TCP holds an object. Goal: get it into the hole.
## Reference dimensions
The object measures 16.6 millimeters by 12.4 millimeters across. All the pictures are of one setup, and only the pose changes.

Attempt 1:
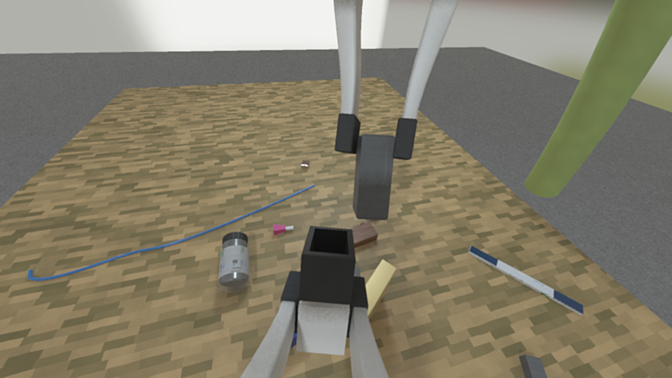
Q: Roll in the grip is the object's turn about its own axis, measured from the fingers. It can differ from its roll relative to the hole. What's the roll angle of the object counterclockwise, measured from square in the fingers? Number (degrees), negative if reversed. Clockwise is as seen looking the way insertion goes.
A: 15
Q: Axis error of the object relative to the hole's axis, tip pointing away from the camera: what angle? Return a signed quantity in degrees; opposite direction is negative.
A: -6
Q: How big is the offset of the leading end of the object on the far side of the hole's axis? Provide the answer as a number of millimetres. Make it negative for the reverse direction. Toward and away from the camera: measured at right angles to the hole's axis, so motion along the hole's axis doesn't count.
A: 20
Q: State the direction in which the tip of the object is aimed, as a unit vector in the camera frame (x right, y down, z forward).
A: [-0.05, 0.98, 0.17]

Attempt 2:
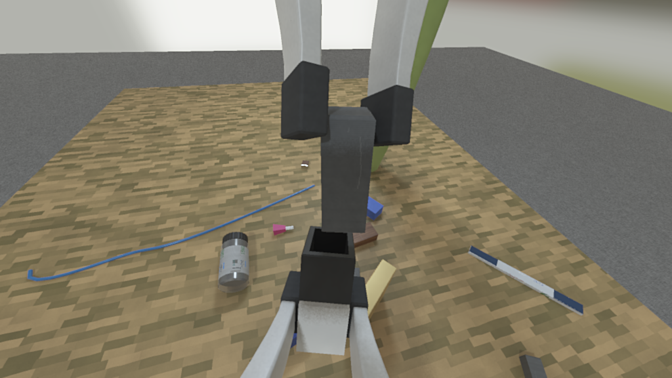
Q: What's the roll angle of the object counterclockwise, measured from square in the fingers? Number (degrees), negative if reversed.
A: -27
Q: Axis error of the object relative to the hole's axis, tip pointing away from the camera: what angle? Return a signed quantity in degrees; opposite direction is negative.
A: 11
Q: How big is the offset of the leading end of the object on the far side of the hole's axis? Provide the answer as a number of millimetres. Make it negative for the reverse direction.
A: -5
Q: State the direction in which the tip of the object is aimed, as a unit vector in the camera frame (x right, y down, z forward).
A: [-0.02, 0.89, 0.45]

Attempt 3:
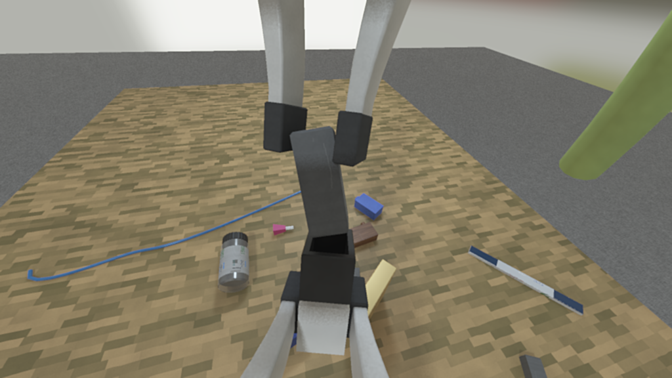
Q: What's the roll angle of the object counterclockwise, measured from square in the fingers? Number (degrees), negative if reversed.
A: 17
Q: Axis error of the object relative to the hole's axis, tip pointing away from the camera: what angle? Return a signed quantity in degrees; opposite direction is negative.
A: -5
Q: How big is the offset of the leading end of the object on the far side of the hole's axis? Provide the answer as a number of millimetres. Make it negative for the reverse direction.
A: 0
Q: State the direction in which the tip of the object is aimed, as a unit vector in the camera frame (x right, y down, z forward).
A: [0.16, 0.97, 0.18]

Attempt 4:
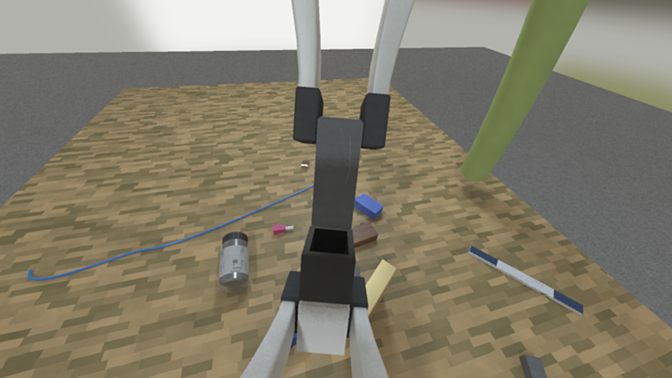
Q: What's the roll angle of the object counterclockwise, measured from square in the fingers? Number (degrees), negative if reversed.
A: 0
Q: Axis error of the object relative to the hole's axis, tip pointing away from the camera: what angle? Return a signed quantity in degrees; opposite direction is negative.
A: 0
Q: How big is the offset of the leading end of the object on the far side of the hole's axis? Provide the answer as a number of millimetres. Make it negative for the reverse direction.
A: 0
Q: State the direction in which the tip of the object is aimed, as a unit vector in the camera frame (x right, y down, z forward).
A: [-0.09, 0.96, 0.27]

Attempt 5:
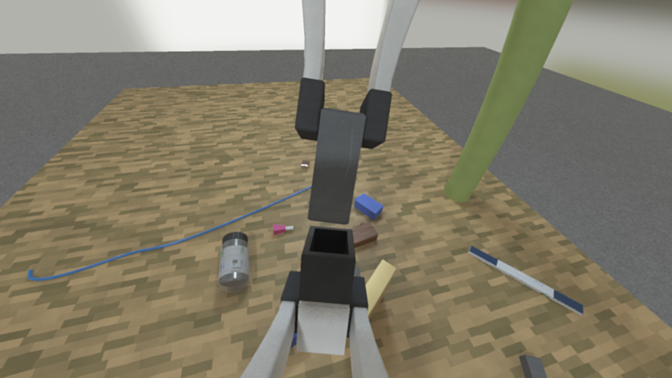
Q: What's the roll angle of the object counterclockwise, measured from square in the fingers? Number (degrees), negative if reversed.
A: 0
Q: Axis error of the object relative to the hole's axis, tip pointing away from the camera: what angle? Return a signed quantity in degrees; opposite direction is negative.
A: -6
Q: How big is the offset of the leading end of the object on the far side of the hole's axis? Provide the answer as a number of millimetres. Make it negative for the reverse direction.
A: -2
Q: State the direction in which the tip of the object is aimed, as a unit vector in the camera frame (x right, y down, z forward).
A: [-0.14, 0.97, 0.17]

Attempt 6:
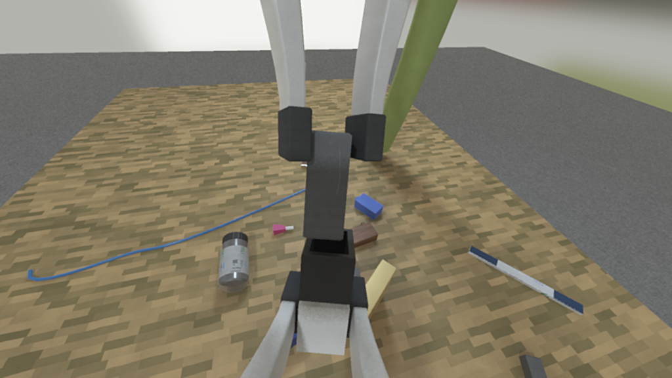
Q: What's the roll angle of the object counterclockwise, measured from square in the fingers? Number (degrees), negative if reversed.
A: -23
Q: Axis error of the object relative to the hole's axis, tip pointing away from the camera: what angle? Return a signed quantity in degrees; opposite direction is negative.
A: -6
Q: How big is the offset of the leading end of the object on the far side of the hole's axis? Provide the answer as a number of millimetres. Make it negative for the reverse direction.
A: -1
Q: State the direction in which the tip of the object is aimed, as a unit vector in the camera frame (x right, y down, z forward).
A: [-0.08, 0.98, 0.17]

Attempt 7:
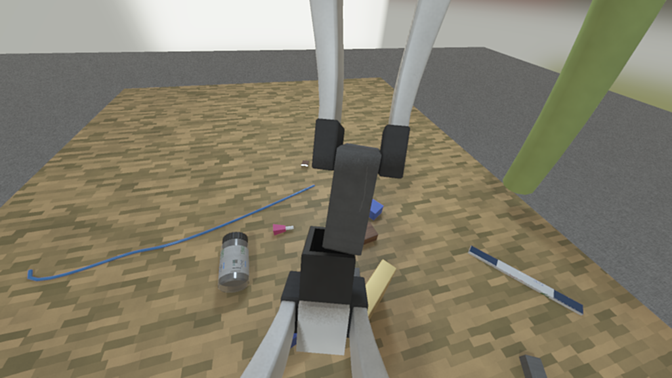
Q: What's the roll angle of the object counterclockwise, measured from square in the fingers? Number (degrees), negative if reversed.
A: 0
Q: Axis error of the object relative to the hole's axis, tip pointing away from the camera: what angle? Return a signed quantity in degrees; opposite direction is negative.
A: 0
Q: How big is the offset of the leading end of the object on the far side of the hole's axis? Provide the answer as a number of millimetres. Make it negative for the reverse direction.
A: -1
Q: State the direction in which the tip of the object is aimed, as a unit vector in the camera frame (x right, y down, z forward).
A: [-0.15, 0.95, 0.27]

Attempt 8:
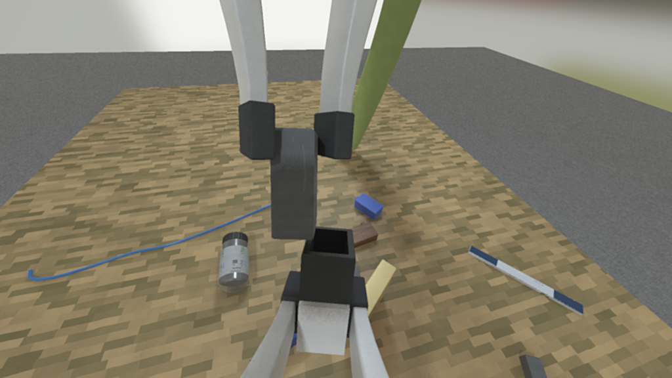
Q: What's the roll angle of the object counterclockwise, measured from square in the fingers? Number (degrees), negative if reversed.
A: -29
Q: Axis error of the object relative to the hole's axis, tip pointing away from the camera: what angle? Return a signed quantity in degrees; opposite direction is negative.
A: -7
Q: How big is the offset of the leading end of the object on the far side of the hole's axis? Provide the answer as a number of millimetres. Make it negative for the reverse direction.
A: -2
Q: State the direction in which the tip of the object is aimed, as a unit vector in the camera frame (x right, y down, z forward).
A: [-0.03, 0.99, 0.16]
